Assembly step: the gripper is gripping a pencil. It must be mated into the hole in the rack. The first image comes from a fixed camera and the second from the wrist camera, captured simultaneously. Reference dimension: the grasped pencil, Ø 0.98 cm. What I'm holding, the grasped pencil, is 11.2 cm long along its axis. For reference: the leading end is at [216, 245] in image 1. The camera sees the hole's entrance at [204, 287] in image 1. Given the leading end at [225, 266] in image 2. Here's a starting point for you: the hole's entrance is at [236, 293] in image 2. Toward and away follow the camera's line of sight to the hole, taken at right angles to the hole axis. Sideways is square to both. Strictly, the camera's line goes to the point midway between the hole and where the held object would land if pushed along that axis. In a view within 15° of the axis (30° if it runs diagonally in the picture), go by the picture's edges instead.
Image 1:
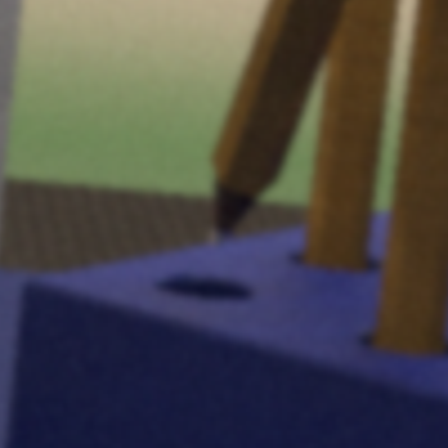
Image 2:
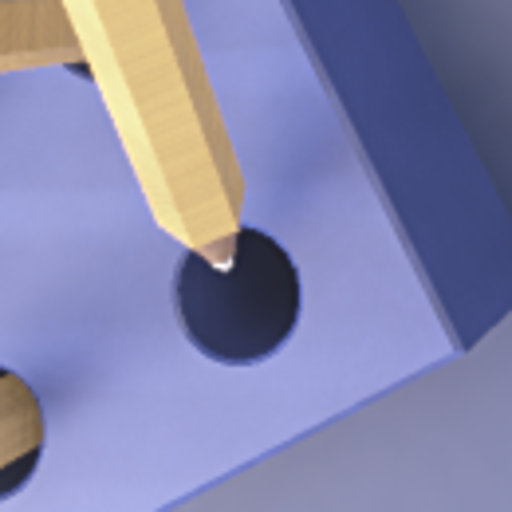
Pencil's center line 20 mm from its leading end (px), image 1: [253, 144]
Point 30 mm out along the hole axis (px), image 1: [228, 80]
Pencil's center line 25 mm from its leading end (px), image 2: [184, 157]
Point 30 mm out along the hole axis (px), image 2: [144, 343]
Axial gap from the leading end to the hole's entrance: 7.1 mm
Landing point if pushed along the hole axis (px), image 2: [245, 256]
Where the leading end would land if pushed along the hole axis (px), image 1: [210, 294]
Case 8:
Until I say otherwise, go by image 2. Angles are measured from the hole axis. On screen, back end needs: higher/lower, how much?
Lower, 26.1°
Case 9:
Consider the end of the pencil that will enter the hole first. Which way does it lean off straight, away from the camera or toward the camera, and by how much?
Away from the camera, 21.1°
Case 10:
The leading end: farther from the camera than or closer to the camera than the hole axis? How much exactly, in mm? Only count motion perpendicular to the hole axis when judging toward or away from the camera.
2.7 mm closer
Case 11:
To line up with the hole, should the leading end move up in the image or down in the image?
Down
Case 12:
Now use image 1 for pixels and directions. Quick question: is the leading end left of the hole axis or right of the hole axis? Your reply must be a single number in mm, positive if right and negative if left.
1.0
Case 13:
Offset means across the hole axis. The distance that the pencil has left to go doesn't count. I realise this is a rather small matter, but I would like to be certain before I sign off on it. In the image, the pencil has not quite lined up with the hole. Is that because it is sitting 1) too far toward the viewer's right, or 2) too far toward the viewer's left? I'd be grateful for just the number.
1
